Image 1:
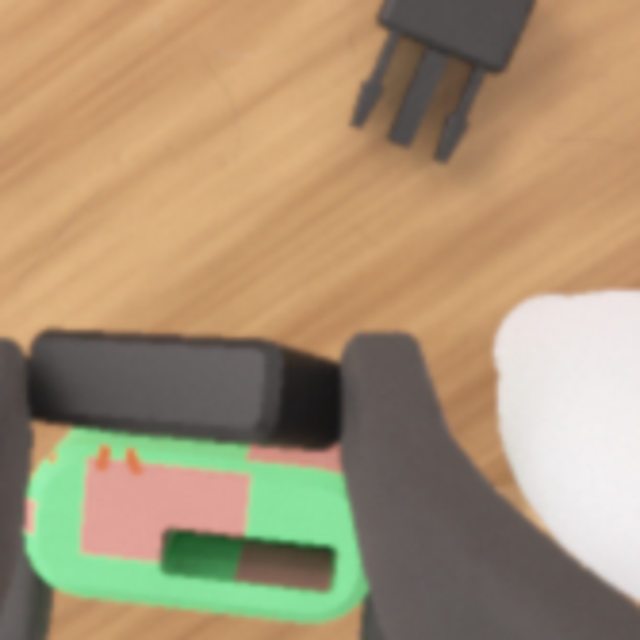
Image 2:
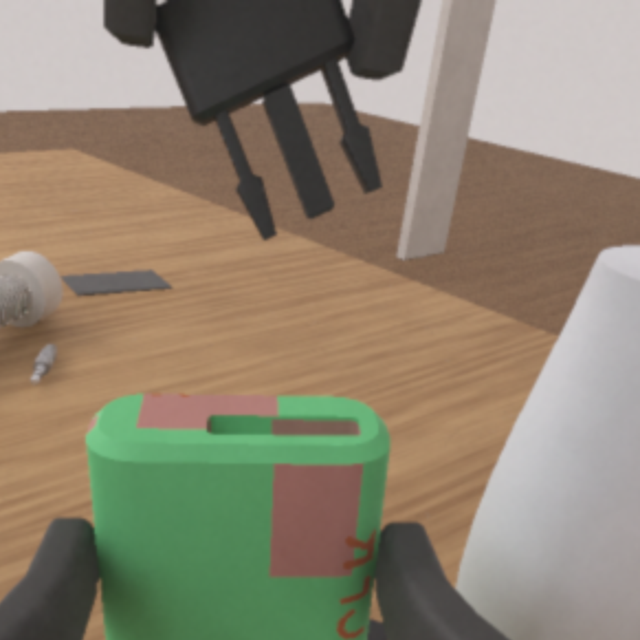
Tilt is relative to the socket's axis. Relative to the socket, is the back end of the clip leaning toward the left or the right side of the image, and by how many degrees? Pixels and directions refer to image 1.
Toward the left side, 23 degrees

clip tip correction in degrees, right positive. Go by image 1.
-23

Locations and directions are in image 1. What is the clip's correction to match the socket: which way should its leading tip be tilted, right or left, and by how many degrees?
Left, 23 degrees

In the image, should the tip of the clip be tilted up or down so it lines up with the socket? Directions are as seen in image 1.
up

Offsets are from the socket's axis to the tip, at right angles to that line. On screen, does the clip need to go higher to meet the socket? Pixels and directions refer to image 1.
No

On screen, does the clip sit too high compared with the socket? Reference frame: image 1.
Yes

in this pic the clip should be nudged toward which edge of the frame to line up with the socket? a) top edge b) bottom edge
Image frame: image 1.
b

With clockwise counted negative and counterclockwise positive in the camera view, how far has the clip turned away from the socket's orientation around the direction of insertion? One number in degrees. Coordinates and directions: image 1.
+3°

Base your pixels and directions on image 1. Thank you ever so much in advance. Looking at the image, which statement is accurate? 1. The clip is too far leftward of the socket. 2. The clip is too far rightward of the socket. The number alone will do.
2

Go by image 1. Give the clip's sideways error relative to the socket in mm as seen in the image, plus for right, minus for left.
+7 mm

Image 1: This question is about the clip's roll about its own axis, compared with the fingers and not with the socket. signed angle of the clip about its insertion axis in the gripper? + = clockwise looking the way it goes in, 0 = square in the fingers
+8°

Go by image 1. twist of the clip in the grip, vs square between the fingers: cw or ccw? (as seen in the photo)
cw

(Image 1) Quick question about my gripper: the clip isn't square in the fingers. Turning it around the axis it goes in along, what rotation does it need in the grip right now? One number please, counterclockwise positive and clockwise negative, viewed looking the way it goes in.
8°
